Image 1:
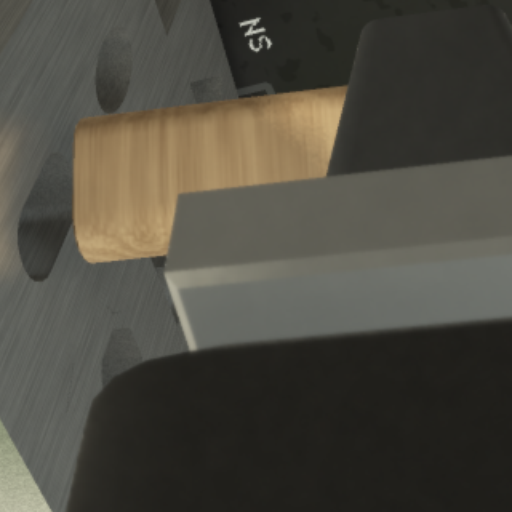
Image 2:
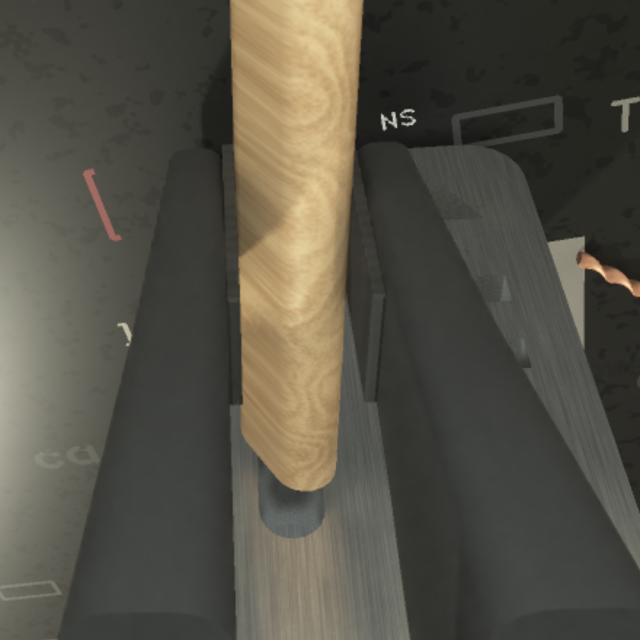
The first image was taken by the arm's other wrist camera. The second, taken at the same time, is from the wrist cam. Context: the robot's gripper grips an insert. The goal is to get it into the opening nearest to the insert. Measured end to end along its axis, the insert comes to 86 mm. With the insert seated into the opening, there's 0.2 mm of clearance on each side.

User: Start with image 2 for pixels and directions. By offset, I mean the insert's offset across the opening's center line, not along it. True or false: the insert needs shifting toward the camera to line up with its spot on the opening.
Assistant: True
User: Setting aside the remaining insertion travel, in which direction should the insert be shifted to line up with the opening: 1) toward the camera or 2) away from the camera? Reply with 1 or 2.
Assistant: 1
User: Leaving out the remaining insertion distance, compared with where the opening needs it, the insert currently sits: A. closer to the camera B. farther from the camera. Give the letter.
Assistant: B
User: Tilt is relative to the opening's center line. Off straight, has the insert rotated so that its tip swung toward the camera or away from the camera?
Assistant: Toward the camera
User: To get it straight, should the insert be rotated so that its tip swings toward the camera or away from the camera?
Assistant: Away from the camera
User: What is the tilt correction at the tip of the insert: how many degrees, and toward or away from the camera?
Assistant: 6° away from the camera
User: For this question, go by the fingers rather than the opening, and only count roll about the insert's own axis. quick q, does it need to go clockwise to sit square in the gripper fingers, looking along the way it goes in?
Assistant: yes
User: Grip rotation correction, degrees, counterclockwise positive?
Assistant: -31°
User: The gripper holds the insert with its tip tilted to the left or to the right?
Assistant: The tip is tilted to the left.
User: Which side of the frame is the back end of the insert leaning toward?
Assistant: Right
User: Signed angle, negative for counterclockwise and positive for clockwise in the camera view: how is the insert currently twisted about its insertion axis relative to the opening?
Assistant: -31°
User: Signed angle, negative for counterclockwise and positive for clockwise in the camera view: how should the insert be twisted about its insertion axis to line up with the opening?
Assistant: 31°
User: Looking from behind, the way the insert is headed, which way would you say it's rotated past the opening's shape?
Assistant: Counterclockwise.
